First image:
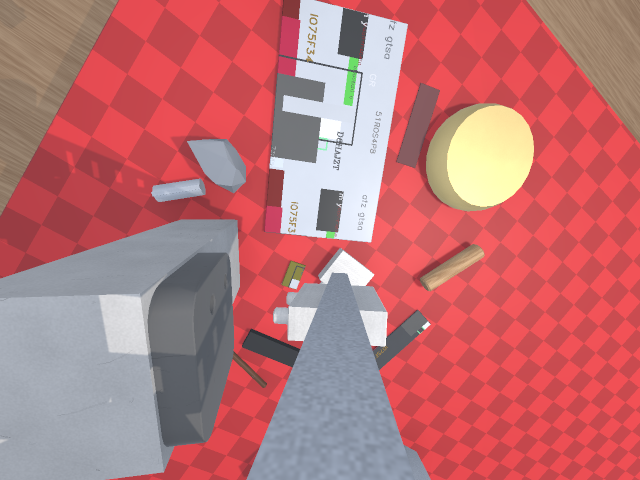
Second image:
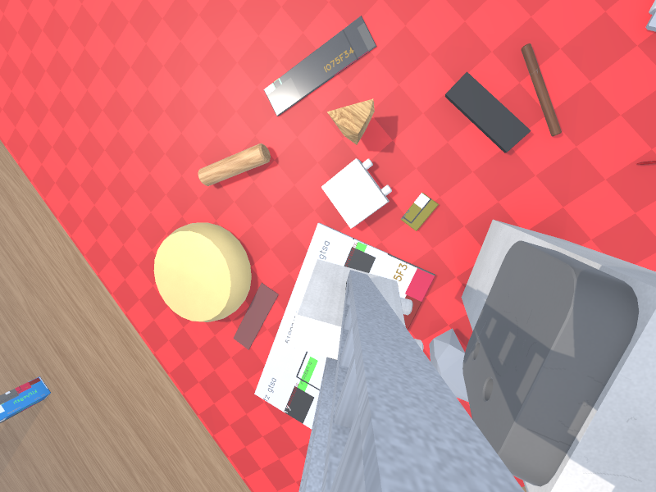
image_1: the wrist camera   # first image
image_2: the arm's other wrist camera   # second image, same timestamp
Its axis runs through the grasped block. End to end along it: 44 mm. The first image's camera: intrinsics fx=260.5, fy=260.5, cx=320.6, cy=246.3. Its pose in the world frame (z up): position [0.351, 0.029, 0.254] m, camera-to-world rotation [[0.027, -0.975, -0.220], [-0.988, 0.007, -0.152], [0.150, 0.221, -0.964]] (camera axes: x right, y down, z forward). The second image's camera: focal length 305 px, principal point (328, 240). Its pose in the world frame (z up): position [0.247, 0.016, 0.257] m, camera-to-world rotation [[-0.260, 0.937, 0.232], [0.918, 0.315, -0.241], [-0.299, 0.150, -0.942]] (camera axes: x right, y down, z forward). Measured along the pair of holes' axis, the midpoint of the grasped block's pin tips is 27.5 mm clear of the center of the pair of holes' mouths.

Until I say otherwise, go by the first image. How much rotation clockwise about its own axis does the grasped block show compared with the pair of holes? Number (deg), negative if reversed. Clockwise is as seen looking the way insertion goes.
9

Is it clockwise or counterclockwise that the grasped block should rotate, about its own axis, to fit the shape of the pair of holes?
counterclockwise

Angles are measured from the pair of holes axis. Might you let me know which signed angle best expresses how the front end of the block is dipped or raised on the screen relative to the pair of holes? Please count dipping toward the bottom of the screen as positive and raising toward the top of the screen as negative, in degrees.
-5°

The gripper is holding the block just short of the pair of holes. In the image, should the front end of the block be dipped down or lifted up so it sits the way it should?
down

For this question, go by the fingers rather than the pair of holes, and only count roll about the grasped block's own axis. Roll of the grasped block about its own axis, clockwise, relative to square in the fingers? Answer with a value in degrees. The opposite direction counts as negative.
9

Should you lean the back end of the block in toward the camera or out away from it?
away

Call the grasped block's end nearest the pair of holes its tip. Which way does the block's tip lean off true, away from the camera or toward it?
Away
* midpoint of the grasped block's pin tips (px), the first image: (281, 305)
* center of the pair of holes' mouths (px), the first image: (220, 291)
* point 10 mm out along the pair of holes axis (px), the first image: (242, 290)
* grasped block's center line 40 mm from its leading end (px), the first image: (368, 310)
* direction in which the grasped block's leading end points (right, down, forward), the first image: [-1.00, -0.04, 0.07]
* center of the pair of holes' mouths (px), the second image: (480, 367)
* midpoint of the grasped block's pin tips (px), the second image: (414, 326)
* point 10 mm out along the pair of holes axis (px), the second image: (454, 357)
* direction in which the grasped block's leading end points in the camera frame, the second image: [0.96, 0.26, -0.02]
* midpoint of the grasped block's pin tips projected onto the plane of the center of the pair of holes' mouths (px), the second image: (489, 355)
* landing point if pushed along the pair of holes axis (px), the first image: (219, 308)

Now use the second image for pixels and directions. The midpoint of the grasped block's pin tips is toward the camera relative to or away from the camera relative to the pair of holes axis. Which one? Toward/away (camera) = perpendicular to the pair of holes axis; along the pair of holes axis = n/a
toward

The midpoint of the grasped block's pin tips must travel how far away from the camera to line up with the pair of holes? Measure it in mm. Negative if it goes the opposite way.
5
